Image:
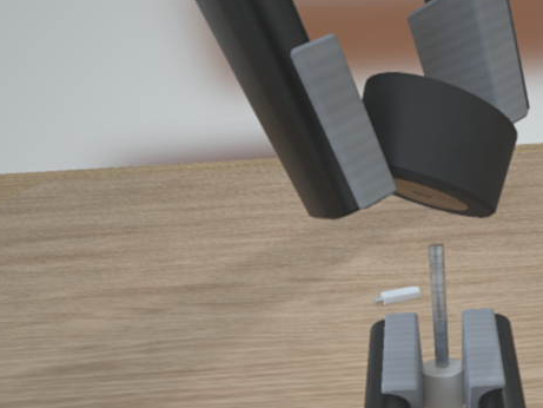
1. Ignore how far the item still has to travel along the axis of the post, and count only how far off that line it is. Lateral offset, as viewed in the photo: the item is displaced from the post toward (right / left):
Left
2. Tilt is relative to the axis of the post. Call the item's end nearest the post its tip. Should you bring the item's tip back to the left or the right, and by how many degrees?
The right, 19°
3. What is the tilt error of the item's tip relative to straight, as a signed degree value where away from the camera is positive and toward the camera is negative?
-14°
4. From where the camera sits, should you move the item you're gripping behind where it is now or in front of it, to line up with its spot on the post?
In front
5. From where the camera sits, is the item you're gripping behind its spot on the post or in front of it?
Behind
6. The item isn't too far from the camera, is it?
Yes, it is.
